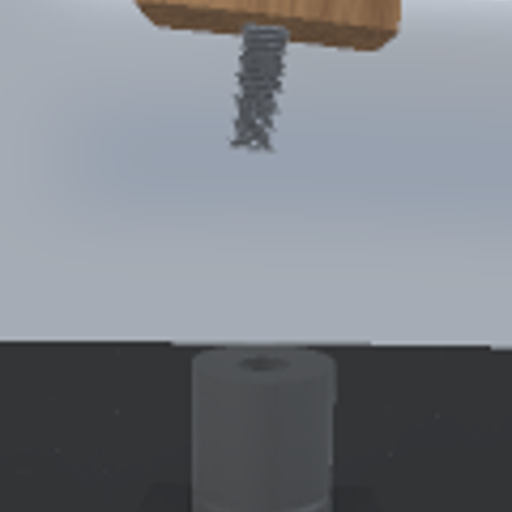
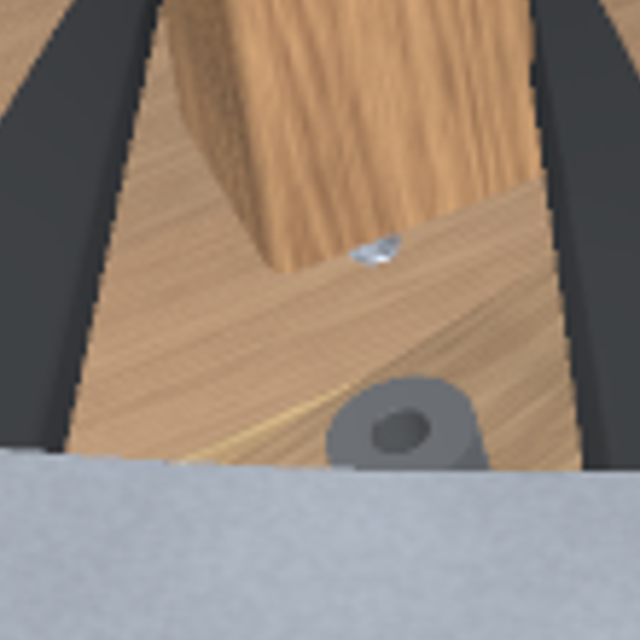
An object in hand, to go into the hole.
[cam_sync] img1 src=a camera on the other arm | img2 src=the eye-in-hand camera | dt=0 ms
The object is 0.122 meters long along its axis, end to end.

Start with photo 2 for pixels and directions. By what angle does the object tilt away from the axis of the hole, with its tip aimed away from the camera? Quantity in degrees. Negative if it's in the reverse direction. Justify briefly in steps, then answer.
If it were straight, the object would be seen about 51° from end-on
It's seen about 46° from end-on
Its tail end leans 51 - 46 = 5° closer to the camera, so its tip points farther from the camera
Final answer: 5

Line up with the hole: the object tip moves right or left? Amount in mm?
left, 3.2 mm

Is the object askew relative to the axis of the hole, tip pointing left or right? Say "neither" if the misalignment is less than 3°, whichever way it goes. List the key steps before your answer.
Tip at (373,246)
30 mm back along its center line: (339,17)
If it were straight, that would be at (302,12)
The difference has a component of 33.5 px right
At about 10.5 px/mm, that's 33.5 / 10.5 = 3.2 mm
Its tail end leans asin(3.2 / 30) = 6° that way, so its tip points left
Final answer: left

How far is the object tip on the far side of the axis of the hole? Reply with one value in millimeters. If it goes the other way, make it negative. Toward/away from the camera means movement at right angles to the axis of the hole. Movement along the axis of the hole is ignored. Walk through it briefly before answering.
Photo 2: tip at (373,246), hole at (400,430)
Photo 1: tip at (251,150), hole at (263,362)
Let g be the gap along the axis, d the offset away from photo 2's camera, and s the offset to the right in photo 2
s ≈ 3.2 mm
In photo 2 it looks 19.6 mm out along the axis: 0.7 g + 0.71 d - 0.01 s = 19.6
In photo 1 it looks -1.6 mm across the axis (right is positive): -0.98 d + 0.21 s = -1.6
Solving: g = 25.7 mm, d = 2.3 mm
Final answer: 2.3
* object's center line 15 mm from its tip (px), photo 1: (265,29)
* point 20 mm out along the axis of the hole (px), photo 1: (264,200)
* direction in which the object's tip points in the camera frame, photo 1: [-0.11, 0.96, 0.25]
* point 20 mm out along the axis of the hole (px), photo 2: (360,307)
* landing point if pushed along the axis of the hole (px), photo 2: (422,408)
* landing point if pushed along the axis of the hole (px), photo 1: (250,354)
